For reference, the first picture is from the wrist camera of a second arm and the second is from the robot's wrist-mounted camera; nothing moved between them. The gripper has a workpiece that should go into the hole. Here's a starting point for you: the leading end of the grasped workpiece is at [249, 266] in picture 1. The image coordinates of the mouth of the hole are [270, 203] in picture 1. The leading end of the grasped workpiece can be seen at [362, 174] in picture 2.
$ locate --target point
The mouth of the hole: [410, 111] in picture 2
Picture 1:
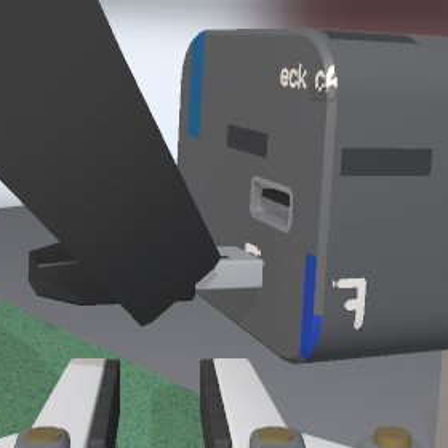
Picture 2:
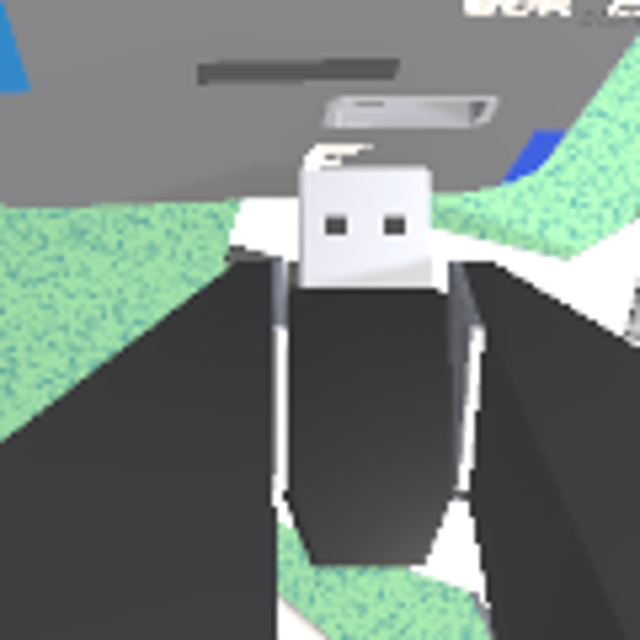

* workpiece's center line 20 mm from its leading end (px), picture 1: [134, 269]
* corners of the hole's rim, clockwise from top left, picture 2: [339, 101], [488, 99], [476, 122], [334, 124]
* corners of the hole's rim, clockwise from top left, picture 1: [254, 180], [290, 194], [288, 227], [252, 211]
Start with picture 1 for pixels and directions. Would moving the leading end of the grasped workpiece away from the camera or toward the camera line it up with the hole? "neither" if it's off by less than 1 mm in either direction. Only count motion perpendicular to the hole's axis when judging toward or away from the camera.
toward
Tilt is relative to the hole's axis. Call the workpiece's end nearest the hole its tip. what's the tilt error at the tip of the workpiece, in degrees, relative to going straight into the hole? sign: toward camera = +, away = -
+3°
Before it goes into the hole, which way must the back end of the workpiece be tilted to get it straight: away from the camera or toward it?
The back end must be tilted 3° toward the camera.
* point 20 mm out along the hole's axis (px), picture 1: [155, 205]
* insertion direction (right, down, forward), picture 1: [0.94, 0.01, 0.34]
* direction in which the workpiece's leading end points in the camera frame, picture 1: [0.96, 0.02, 0.30]
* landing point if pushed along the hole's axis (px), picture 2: [361, 157]
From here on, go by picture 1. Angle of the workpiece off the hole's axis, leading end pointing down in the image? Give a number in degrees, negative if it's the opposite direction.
1
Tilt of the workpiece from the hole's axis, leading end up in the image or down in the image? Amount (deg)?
down, 1°
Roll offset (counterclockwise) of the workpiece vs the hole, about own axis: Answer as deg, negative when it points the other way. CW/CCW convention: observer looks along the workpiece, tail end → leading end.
3
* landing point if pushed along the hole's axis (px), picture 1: [258, 265]
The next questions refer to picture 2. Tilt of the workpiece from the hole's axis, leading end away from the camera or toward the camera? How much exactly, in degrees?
away, 1°
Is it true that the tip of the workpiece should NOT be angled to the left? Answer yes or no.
no
